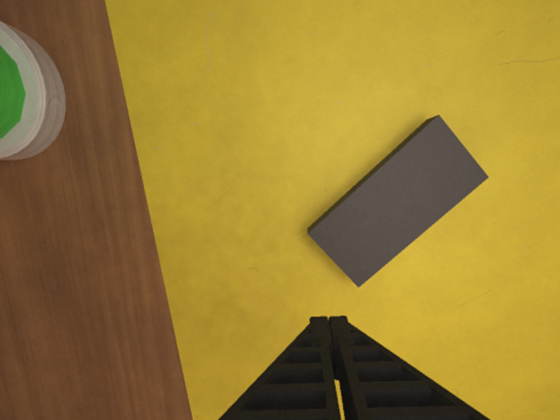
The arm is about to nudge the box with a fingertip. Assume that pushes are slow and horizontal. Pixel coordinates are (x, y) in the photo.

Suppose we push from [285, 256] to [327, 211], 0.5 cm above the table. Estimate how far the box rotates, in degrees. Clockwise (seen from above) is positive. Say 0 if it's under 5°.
14
